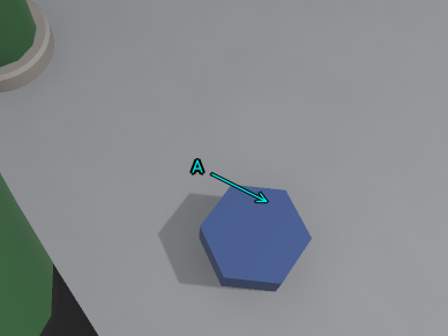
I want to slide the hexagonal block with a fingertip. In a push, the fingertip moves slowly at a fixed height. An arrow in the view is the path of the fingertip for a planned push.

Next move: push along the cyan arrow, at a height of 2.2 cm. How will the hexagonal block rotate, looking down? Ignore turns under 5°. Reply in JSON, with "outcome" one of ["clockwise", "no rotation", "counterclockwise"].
{"outcome": "clockwise"}

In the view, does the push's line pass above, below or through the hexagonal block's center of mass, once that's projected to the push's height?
Above it

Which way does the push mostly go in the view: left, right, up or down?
right

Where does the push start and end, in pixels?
From [211, 174] to [266, 201]
